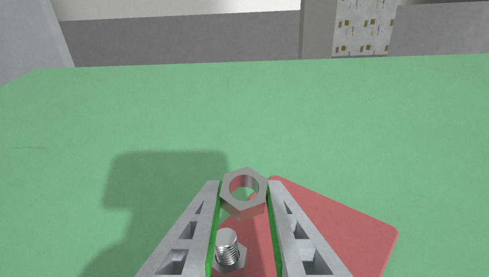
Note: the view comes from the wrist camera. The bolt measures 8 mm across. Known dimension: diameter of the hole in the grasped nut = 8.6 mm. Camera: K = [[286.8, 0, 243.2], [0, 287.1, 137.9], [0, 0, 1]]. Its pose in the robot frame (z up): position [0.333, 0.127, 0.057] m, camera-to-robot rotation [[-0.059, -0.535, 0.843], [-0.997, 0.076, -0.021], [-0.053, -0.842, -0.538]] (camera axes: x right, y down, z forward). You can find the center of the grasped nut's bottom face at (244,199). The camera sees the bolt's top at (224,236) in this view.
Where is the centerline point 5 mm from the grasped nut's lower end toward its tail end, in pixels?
(244,190)
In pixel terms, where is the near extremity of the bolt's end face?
(225,246)
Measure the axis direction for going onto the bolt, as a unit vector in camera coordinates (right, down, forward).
[0.05, 0.84, 0.54]
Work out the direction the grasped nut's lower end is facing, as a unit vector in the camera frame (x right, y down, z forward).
[0.00, 0.66, 0.75]
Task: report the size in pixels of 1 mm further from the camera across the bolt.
2.5
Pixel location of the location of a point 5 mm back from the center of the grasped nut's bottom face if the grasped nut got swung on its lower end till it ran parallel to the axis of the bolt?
(243,186)
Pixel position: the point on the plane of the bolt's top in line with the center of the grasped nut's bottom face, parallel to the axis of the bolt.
(246,235)
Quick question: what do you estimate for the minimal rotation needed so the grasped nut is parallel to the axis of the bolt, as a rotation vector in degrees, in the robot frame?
[-2, 16, 0]
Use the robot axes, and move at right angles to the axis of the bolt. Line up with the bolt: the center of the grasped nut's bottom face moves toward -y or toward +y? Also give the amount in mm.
7.2 mm +y
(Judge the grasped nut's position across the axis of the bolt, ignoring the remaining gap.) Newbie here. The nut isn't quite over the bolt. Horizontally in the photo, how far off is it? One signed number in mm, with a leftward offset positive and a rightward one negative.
-7.1 mm
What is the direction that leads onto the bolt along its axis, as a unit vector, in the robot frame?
[0.00, 0.00, -1.00]
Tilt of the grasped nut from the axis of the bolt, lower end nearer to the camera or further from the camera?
further
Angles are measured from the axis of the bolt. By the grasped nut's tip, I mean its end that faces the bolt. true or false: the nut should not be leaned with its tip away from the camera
true
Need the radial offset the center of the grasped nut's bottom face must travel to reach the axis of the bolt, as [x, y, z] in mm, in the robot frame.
[0.2, 7.2, 0.0]
